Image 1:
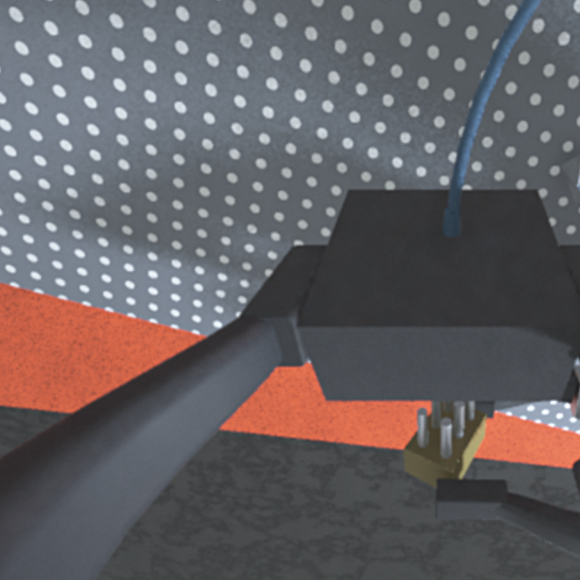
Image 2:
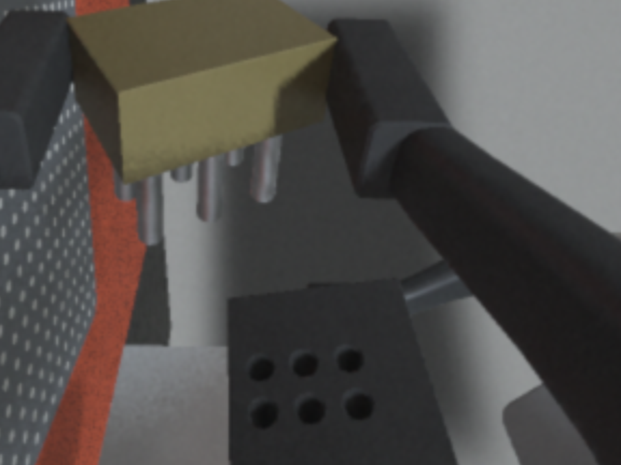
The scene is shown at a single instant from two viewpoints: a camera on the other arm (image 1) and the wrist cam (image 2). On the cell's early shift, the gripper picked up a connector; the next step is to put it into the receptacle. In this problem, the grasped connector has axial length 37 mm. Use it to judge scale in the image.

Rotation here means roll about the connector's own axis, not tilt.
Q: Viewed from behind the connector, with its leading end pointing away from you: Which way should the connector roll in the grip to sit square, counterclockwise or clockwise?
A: clockwise

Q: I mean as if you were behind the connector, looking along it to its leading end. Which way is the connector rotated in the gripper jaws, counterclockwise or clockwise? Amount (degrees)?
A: counterclockwise, 28°
